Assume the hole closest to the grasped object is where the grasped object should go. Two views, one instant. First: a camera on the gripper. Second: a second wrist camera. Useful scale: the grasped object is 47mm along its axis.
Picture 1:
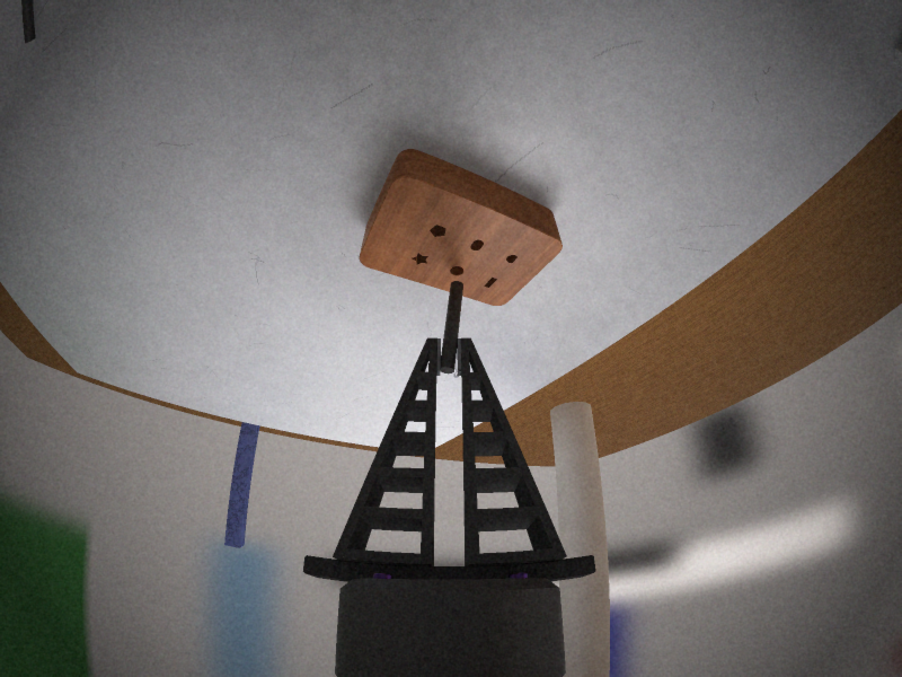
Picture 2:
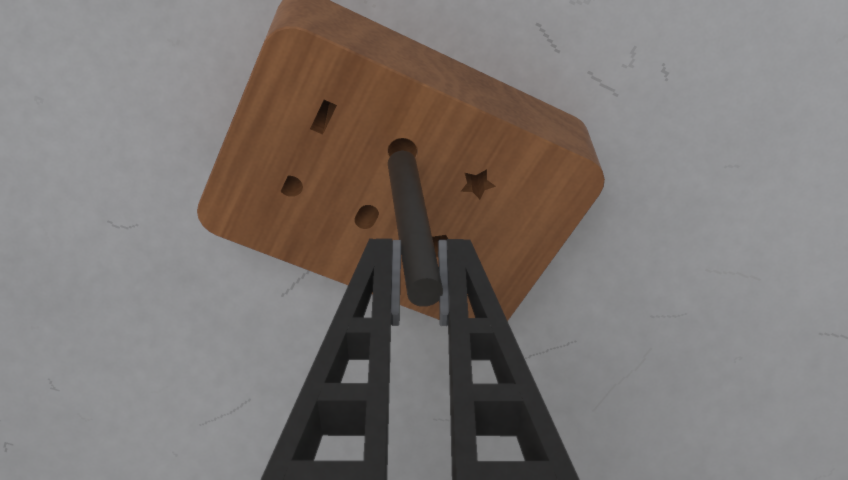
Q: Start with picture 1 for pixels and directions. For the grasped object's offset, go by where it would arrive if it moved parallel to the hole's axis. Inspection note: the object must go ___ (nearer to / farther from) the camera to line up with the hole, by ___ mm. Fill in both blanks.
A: Nearer to, 1 mm
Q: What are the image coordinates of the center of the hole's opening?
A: (456, 271)
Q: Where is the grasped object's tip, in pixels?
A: (457, 285)
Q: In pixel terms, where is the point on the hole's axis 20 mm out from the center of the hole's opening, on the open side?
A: (457, 302)
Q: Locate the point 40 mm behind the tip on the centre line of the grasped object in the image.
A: (448, 356)
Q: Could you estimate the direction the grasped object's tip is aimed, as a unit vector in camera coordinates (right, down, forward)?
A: [0.10, -0.85, 0.51]
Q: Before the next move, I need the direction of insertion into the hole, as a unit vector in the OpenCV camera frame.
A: [0.00, -0.86, 0.52]
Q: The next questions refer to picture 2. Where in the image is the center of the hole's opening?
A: (402, 151)
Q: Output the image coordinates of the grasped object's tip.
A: (401, 163)
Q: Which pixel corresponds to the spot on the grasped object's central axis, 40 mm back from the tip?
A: (421, 270)
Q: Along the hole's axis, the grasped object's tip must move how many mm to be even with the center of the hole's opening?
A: 8 mm
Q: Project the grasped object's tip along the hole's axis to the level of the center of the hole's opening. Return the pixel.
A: (402, 146)
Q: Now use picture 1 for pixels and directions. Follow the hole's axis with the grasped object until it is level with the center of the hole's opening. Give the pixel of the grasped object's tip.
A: (456, 272)
